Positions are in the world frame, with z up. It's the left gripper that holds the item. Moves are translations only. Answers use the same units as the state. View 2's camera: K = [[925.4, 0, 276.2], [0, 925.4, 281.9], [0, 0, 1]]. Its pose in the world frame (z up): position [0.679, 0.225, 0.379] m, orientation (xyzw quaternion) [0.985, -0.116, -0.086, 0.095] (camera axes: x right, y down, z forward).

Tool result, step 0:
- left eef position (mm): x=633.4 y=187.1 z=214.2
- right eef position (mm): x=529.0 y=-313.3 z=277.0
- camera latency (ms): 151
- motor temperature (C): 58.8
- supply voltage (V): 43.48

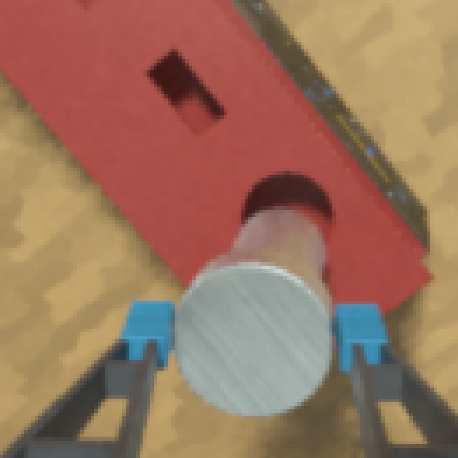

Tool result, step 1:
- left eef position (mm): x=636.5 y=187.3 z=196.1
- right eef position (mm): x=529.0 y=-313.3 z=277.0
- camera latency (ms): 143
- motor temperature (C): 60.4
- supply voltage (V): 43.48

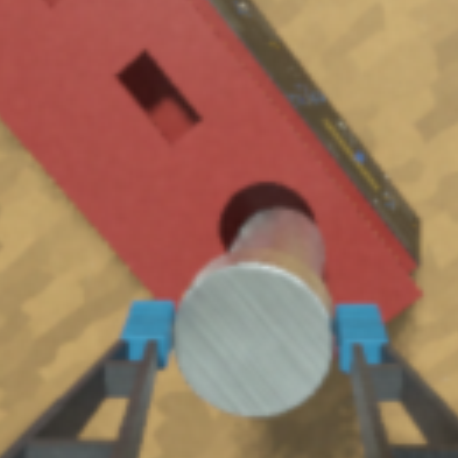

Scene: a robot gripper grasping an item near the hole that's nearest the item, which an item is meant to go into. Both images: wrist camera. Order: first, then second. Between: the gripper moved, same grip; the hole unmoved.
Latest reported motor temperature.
60.4 C
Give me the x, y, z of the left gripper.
x=636.5 y=187.3 z=196.1
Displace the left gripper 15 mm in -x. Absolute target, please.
x=621.5 y=187.3 z=196.1
